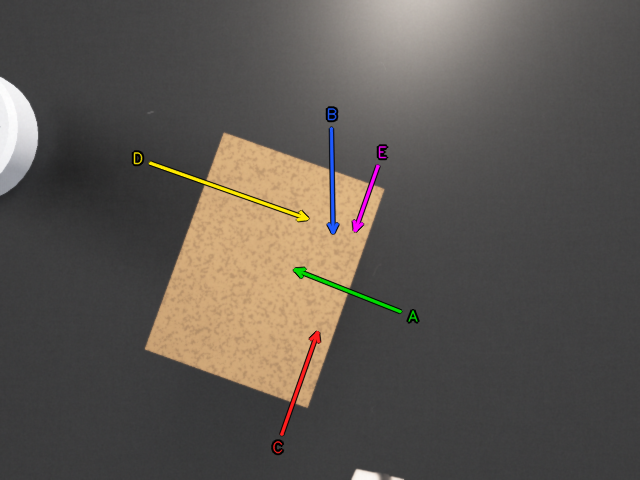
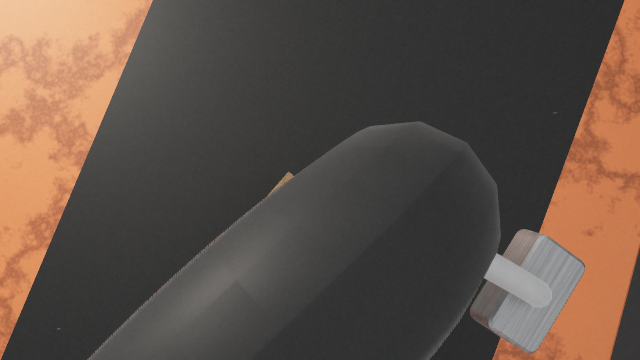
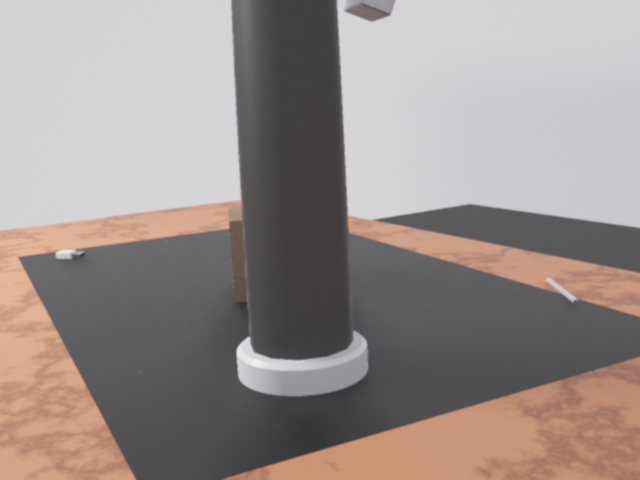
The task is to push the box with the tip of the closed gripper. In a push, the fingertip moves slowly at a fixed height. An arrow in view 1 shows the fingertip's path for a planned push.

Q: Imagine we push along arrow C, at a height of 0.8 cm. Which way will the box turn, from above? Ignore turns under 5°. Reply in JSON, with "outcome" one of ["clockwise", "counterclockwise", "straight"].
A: {"outcome": "counterclockwise"}
